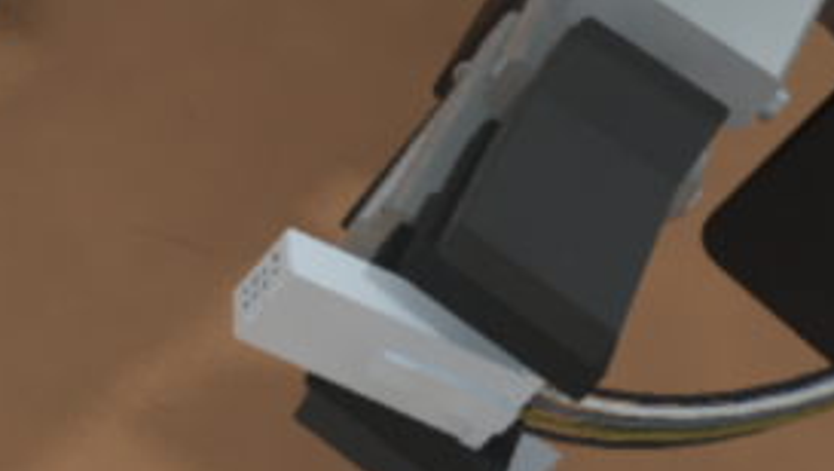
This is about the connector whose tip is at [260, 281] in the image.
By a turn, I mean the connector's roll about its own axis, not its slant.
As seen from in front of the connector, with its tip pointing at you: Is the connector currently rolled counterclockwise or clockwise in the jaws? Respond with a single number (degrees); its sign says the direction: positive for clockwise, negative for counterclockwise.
7
